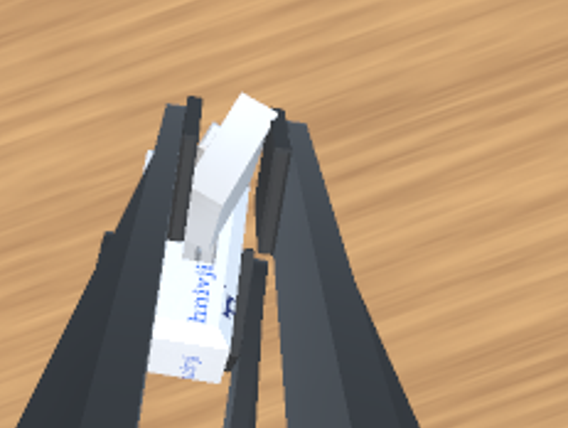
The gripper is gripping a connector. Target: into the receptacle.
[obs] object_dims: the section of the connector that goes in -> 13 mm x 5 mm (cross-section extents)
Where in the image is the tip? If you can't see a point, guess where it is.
[215, 208]

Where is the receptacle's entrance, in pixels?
[203, 225]

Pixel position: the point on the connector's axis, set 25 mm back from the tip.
[230, 156]

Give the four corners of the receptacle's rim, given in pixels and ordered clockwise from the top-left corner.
[192, 188], [224, 193], [214, 264], [181, 258]

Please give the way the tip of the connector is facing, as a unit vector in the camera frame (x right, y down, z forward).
[-0.05, 0.38, 0.92]

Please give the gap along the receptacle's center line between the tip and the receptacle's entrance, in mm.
11.2 mm

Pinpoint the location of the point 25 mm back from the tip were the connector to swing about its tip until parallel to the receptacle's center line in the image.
[236, 112]

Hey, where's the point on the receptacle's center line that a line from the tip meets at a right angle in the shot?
[211, 189]

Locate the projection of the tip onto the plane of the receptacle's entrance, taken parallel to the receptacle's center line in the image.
[207, 244]

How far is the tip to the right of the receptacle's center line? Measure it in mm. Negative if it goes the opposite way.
1.2

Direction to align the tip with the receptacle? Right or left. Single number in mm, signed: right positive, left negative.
-1.2

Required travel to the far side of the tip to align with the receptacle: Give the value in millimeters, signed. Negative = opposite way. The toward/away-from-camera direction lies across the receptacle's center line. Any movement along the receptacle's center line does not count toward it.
3.3

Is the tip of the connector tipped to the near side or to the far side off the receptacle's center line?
far side

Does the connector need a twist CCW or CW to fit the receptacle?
It needs a 22° twist CCW.

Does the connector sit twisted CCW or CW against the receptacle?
It sits twisted 22° CW.

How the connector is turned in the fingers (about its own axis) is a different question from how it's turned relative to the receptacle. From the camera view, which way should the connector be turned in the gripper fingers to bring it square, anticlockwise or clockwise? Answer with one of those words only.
anticlockwise

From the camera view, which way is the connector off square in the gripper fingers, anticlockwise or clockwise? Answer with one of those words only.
clockwise
